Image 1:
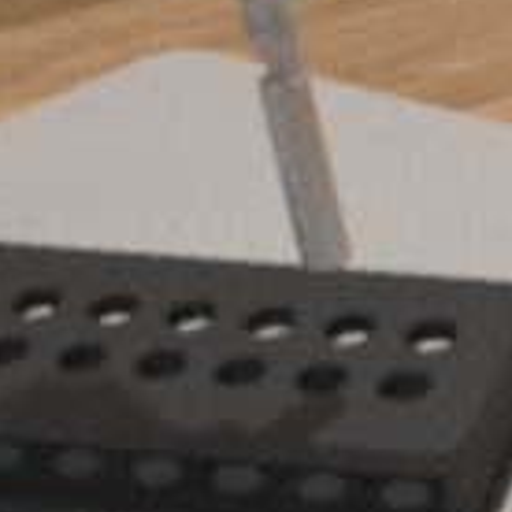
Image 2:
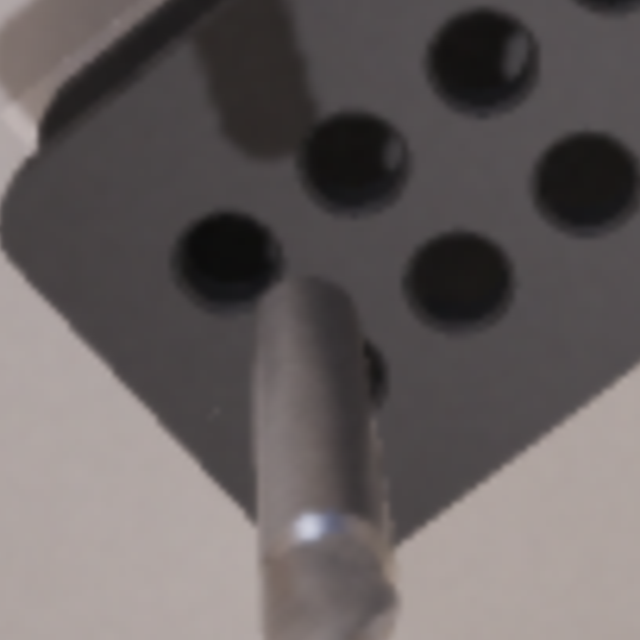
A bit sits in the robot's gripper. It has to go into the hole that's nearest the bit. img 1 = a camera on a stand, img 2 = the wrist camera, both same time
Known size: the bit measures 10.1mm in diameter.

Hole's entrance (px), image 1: [321, 376]
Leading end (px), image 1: [327, 262]
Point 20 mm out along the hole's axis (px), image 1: [307, 296]
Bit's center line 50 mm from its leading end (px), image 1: [273, 40]
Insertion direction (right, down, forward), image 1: [0.12, 0.77, 0.62]
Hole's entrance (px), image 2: [353, 164]
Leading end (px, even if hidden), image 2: [305, 322]
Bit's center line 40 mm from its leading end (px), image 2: [327, 564]
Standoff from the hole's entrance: 28 mm
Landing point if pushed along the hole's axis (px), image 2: [318, 197]
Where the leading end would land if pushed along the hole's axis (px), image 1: [347, 376]
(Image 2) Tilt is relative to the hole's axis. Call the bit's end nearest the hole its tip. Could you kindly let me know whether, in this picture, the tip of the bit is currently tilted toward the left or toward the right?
The tip is tilted toward the left.
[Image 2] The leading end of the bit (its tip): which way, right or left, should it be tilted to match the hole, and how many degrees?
Right, 5.2°
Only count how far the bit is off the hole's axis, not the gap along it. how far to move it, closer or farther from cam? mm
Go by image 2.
closer, 4 mm
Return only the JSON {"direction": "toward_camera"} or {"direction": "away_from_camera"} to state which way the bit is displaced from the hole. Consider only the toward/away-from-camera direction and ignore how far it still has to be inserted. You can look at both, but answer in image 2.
{"direction": "away_from_camera"}
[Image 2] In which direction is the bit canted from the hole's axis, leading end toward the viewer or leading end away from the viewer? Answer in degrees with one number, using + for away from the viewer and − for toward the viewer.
+2.1
